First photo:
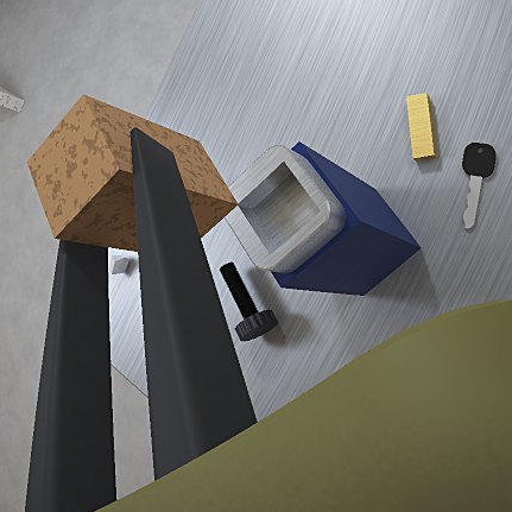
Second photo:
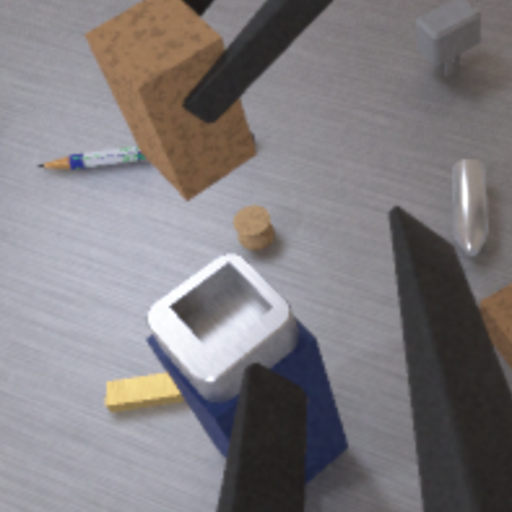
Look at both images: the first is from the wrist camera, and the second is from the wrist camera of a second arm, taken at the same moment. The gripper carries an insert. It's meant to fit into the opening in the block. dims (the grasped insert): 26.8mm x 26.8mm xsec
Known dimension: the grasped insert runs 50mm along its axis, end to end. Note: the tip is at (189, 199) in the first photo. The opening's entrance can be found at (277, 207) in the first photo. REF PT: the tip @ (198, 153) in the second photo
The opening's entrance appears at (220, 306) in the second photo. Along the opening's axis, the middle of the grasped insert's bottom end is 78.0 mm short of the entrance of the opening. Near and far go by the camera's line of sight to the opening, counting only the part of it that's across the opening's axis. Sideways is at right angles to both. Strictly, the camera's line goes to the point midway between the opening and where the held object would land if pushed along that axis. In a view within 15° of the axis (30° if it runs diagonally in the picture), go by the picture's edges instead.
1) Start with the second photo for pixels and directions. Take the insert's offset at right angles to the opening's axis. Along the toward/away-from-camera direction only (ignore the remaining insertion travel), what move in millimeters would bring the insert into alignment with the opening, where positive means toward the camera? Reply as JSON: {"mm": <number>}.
{"mm": 5.2}

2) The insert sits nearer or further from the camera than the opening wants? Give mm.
Further, 5.2 mm.

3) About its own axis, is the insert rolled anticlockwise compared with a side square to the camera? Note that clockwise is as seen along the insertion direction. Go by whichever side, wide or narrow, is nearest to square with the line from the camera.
Yes

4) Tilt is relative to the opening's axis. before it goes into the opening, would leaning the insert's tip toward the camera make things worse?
no

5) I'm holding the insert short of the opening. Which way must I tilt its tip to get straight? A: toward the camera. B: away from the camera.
A

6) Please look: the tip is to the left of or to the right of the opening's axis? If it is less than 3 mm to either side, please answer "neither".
Right

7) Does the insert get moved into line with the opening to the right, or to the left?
left

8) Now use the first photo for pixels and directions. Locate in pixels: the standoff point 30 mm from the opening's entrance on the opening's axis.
(242, 195)

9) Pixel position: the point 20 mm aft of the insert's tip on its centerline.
(147, 187)

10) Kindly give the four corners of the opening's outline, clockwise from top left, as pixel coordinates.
(237, 204), (283, 161), (320, 211), (270, 255)

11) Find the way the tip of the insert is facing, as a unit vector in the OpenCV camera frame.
[0.65, 0.22, 0.73]

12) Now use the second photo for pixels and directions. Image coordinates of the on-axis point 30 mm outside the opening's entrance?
(201, 264)

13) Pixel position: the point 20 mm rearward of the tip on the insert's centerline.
(182, 110)

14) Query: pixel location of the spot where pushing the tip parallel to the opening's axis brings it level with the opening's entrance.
(249, 282)

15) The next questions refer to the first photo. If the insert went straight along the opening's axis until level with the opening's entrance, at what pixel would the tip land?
(296, 232)

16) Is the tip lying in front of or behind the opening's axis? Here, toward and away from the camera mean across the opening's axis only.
In front

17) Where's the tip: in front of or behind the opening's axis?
In front

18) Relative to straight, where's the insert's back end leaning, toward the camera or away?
It's leaning away from the camera.

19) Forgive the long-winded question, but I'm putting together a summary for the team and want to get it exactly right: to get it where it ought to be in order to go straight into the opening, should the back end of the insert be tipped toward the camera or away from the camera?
Toward
